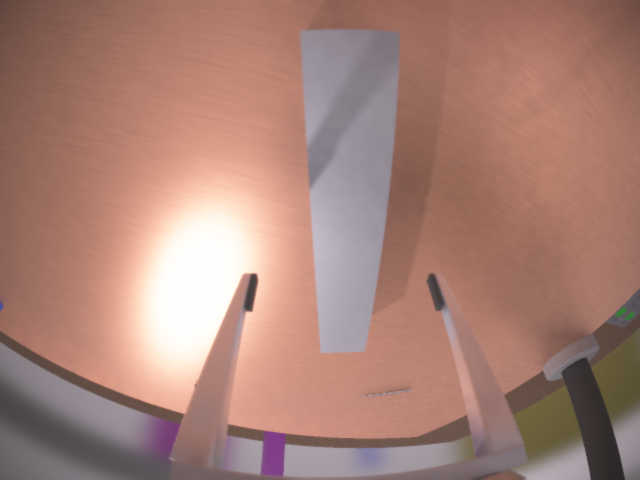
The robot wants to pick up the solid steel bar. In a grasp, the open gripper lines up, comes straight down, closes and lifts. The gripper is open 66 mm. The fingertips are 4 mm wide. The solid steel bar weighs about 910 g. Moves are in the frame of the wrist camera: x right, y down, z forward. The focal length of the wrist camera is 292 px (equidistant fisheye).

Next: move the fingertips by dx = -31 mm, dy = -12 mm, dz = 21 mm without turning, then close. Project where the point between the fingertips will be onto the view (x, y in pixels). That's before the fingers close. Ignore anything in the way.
(272, 245)

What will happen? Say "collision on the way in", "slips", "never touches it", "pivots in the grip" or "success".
collision on the way in
